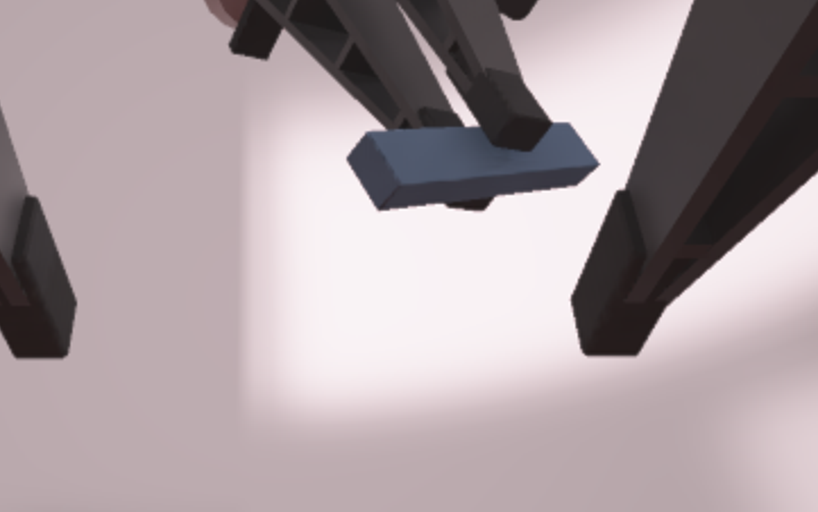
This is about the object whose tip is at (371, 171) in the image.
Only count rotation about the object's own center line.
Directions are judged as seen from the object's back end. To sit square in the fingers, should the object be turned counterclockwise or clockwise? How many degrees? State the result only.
7° clockwise
